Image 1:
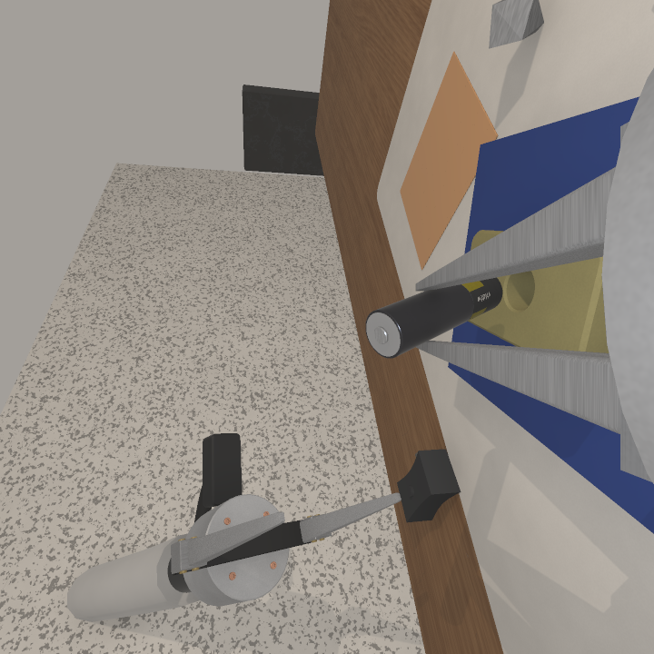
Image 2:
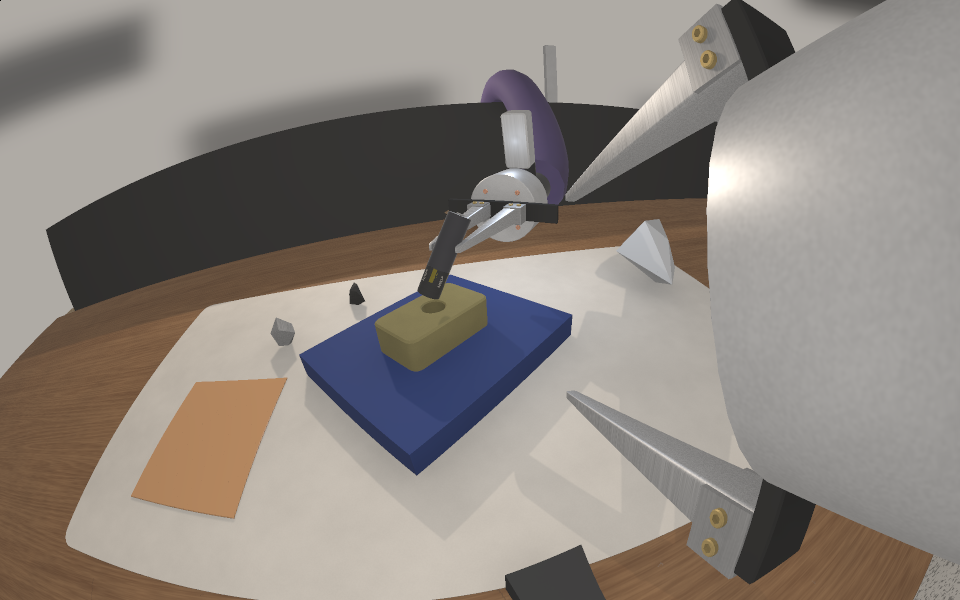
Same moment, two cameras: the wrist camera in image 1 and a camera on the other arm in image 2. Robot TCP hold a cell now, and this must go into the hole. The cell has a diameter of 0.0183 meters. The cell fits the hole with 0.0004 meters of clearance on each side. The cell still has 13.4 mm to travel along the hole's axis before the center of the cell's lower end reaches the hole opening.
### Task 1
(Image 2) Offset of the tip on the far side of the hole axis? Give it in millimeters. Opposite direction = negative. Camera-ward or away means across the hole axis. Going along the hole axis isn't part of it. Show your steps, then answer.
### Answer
Image 2: tip at (428, 294), hole at (433, 306)
Image 1: tip at (483, 290), hole at (518, 288)
Let g be the gap along the axis, d the offset away from image 2's camera, and s the offset to the right in image 2
s ≈ -2.7 mm
In image 2 it looks 9.5 mm out along the axis: 0.88 g + 0.48 d = 9.5
In image 1 it looks 13.9 mm out along the axis: 0.81 g - 0.44 d - 0.39 s = 13.9
Solving: g = 13.3 mm, d = -4.7 mm
So: -4.7
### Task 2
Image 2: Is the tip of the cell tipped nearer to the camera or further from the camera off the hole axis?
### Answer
nearer
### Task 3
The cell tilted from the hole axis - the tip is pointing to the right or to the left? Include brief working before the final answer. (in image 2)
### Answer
Tip at (428, 294)
50 mm back along its center line: (452, 233)
If it were straight, that would be at (419, 232)
The difference has a component of 32.8 px to the right
At about 1.38 px/mm, that's 32.8 / 1.38 = 23.8 mm
Its back end leans asin(23.8 / 50) = 28° that way, so its tip points to the left
So: left
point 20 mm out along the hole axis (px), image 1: (476, 288)
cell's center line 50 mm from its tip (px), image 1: (410, 322)
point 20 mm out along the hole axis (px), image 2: (430, 283)
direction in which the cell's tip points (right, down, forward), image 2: [-0.39, 0.90, 0.22]
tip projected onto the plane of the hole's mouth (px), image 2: (430, 309)
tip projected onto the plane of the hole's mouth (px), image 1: (510, 290)
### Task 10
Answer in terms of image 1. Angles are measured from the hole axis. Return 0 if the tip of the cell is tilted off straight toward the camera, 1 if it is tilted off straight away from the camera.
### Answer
1
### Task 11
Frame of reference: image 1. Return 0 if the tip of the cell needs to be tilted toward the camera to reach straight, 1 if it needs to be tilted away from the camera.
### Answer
0
